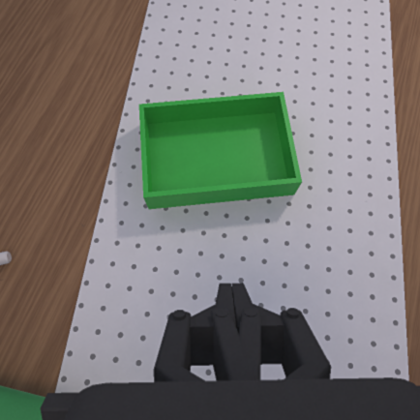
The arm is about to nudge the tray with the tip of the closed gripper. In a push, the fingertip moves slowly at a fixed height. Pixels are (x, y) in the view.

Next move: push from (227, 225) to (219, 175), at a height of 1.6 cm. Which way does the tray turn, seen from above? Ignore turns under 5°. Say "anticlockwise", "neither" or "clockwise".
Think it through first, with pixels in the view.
In the view, it goes mostly up.
The center of mass is at (216, 152). Projected to the push's height, it's at (217, 148).
The push's line passes through the center of mass.
Pushing up, through the center of mass, slides it with almost no turn.
Answer: neither
